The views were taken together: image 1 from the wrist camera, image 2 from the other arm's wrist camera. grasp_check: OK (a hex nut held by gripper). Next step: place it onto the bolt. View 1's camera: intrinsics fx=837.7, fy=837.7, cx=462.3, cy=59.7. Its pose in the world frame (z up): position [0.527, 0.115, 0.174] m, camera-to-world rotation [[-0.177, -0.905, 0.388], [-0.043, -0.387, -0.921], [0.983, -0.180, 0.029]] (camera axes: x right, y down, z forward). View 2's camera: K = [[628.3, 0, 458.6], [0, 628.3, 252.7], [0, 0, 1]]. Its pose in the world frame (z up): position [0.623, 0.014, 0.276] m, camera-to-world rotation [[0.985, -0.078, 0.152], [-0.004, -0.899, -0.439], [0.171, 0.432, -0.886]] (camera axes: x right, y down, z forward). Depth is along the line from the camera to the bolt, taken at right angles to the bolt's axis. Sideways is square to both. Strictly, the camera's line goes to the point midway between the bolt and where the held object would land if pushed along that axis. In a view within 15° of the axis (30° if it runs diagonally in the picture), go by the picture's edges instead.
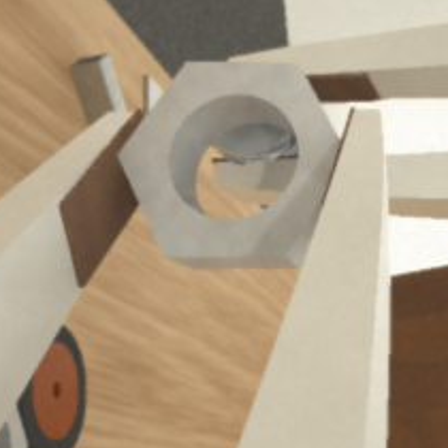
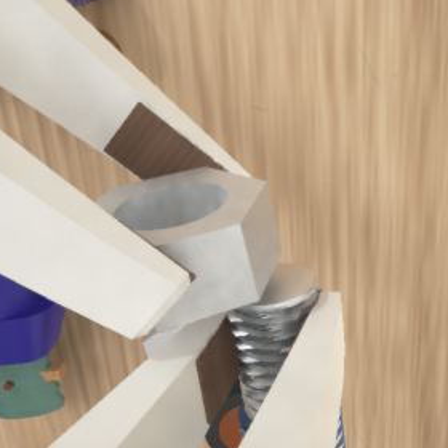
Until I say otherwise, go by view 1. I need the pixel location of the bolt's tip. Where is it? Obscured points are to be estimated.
(249, 107)
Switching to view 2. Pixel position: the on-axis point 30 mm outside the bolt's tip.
(252, 171)
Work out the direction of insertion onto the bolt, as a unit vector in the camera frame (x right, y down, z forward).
[0.00, 0.89, 0.46]
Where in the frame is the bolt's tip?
(270, 282)
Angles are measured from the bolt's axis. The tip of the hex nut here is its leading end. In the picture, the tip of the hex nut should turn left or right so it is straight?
left
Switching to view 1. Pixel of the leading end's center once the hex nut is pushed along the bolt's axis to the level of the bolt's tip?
(257, 182)
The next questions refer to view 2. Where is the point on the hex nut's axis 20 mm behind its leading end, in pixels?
(172, 206)
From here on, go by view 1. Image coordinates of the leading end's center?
(254, 178)
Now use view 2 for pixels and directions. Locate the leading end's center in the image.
(194, 278)
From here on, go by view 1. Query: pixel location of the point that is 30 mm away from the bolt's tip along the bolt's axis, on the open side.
(210, 55)
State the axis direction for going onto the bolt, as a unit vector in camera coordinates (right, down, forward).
[0.02, 0.39, 0.92]
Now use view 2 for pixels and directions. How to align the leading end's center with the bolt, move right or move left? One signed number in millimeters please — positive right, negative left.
17.4
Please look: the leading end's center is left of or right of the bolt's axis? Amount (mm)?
left, 17.4 mm
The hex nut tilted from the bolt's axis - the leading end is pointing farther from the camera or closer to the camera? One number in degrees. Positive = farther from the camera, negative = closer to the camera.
2
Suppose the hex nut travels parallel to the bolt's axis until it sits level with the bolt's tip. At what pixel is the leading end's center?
(196, 289)
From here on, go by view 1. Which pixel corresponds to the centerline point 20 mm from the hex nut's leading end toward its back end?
(234, 155)
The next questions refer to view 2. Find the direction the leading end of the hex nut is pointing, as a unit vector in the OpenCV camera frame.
[0.04, 0.86, 0.51]
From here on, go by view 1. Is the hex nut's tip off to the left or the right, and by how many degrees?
The left, 4°
